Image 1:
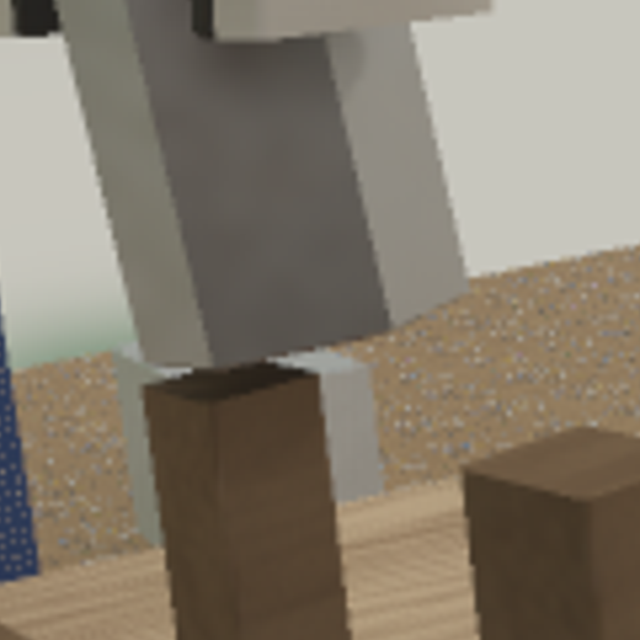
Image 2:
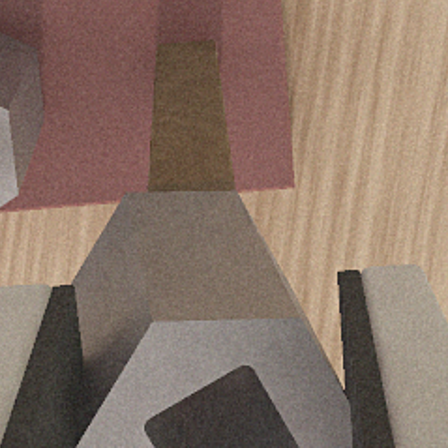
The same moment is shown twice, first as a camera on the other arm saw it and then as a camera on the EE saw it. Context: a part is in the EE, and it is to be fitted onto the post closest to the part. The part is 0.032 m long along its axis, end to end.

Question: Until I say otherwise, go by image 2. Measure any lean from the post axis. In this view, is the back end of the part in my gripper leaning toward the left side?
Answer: No
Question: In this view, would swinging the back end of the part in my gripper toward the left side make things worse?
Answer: No
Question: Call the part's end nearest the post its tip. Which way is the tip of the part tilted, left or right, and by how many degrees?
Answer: Left, 6 degrees
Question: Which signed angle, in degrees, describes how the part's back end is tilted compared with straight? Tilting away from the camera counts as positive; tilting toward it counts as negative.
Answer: -3°
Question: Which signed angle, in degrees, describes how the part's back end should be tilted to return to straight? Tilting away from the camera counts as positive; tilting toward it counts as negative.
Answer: +3°
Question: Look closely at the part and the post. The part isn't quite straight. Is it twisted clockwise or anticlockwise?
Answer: anticlockwise
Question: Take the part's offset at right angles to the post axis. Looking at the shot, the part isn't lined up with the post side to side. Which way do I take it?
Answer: Right
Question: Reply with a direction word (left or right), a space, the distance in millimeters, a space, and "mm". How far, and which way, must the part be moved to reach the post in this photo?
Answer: right 1.8 mm
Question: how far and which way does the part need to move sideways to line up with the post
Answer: 1.8 mm right
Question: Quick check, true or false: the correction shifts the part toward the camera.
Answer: True
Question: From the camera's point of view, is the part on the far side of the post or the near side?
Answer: The far side
